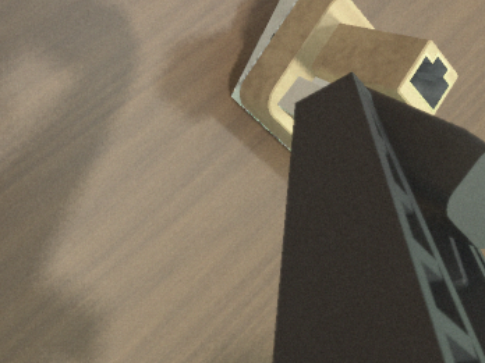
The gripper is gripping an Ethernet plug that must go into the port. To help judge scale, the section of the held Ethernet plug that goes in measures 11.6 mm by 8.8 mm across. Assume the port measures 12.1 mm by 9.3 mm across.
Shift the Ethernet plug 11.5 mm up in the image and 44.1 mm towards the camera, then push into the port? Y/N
No. That move goes the wrong way. Tilt the Ethernet plug's tail end 6° up in the image and 3° away from the camera, pivoting on its tip. Move the Ethernet plug 11.5 mm up in the image and 44.1 mm away from the camera. Then slide it straight in.

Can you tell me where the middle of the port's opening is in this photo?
[429, 83]

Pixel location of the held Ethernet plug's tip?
[304, 106]

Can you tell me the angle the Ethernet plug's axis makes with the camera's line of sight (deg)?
43

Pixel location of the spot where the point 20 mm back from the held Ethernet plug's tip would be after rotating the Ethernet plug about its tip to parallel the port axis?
[385, 133]

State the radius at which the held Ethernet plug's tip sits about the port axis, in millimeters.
45.6
